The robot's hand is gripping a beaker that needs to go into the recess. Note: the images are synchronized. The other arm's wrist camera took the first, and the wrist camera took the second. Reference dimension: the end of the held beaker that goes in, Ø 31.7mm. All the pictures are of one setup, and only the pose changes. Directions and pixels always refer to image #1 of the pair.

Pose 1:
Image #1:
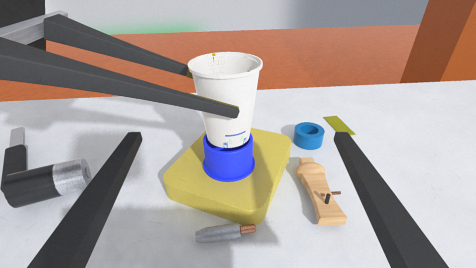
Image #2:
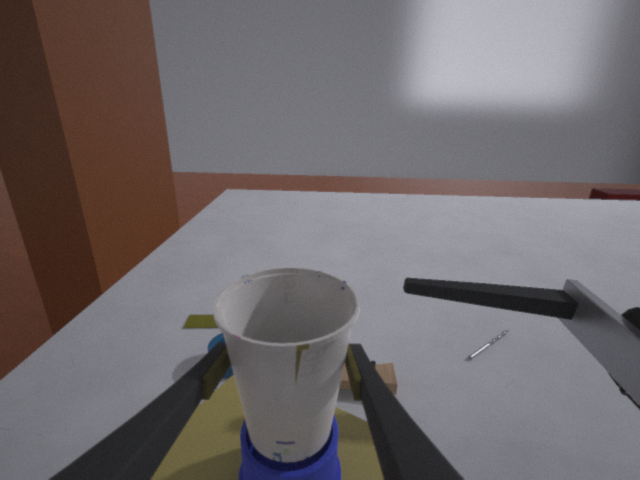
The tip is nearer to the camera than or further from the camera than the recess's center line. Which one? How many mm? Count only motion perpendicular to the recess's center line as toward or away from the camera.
nearer, 0.1 mm
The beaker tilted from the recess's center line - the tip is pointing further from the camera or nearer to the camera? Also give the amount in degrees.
nearer, 0.2°

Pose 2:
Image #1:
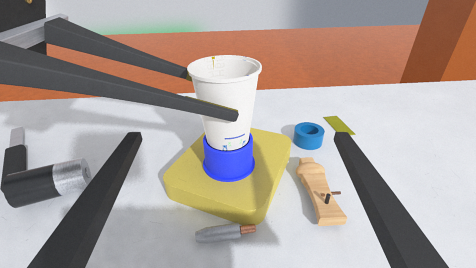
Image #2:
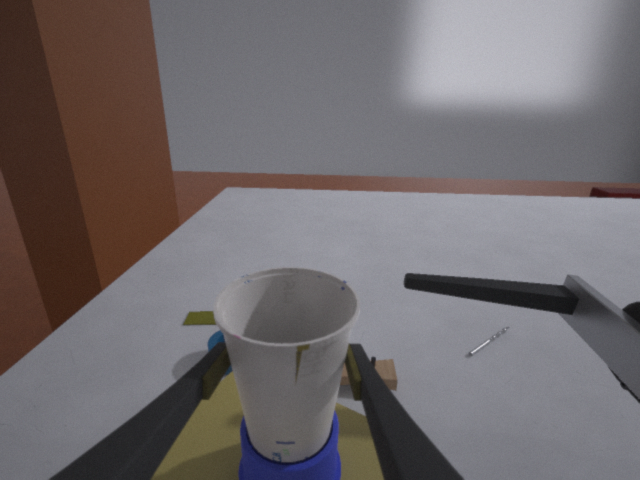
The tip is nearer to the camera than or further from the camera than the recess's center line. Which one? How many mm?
0.0 mm
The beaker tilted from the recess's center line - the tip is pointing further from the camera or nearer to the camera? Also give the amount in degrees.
0.0°
